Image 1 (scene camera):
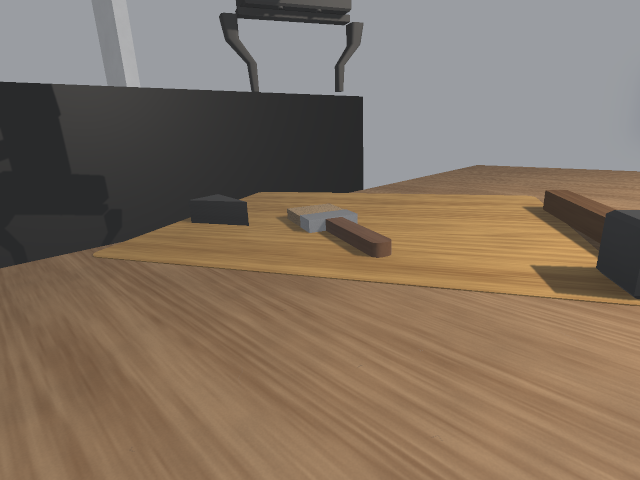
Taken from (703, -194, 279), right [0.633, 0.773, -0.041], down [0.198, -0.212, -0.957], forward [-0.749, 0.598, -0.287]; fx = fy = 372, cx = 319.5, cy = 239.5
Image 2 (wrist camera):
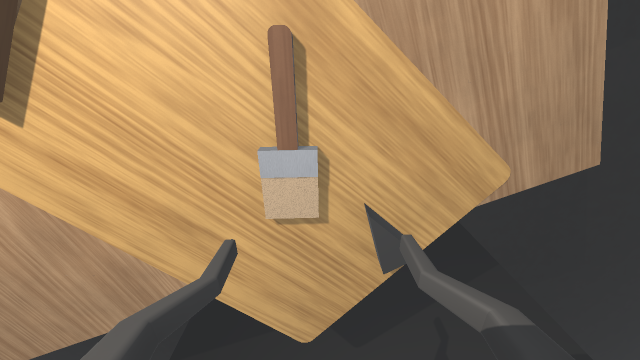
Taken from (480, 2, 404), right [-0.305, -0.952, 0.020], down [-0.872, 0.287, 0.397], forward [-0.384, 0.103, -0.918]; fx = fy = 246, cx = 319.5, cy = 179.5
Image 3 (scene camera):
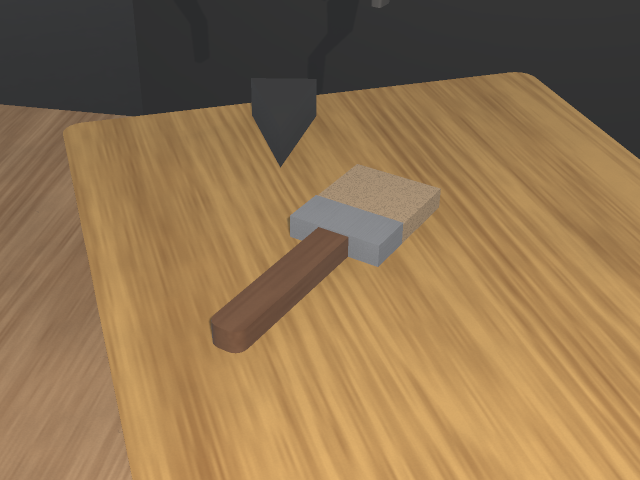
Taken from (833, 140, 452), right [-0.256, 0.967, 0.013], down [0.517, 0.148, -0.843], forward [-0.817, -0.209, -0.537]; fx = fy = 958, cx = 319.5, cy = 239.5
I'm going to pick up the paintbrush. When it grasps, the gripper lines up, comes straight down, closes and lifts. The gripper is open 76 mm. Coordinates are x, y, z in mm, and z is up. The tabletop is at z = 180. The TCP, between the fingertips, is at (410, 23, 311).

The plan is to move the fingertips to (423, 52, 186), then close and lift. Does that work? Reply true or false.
true

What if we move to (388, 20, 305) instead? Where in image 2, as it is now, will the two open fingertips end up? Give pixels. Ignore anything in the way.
(263, 271) and (409, 267)

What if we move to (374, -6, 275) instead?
(317, 242) and (435, 238)

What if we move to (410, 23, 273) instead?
(255, 206) and (380, 203)

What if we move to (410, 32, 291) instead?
(232, 227) and (372, 223)
